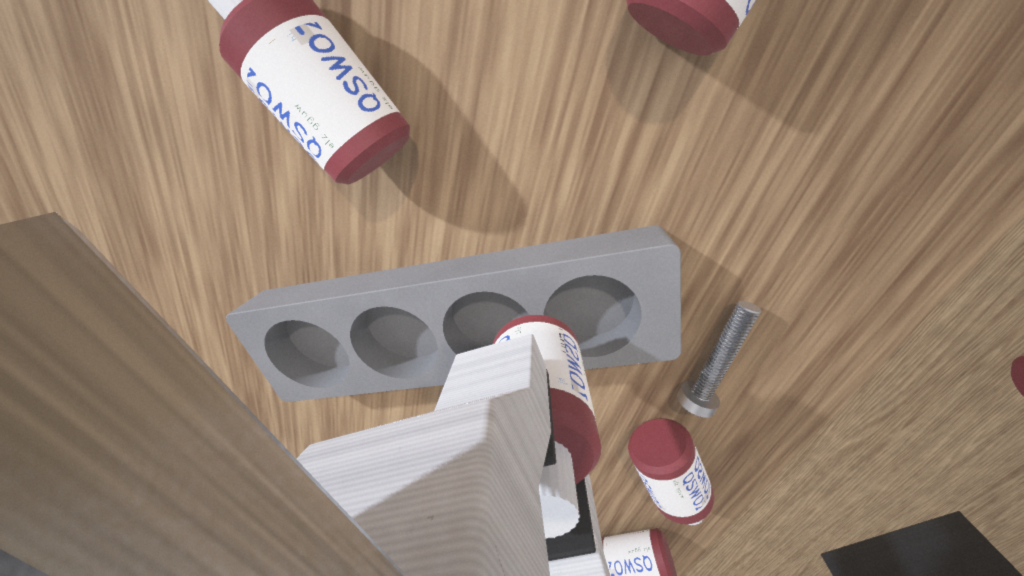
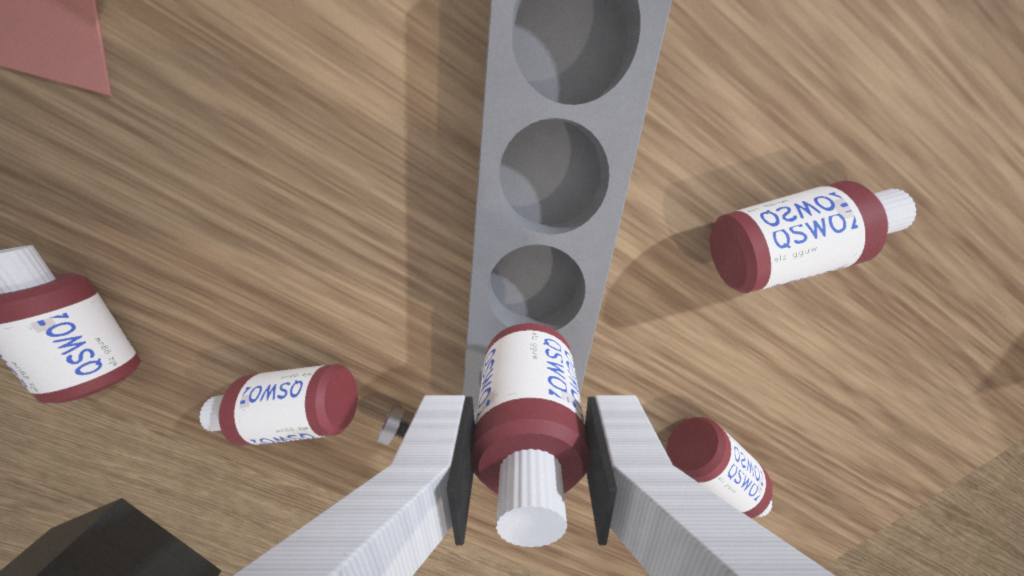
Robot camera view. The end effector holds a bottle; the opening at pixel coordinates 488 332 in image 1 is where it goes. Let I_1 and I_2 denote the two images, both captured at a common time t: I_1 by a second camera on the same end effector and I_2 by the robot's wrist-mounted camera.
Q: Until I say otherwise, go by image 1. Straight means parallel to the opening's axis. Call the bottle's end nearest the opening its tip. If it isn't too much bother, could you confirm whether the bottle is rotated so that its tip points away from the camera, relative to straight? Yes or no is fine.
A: Yes
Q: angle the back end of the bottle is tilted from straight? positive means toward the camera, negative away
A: +2°
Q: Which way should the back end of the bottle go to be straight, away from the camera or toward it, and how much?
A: Away from the camera, 2 degrees.
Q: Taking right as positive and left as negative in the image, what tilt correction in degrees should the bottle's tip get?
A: 4°
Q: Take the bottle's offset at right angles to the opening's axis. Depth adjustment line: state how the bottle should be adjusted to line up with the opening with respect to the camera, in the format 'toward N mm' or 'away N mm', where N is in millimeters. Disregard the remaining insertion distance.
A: away 5.5 mm
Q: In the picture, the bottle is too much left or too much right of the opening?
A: Too much right
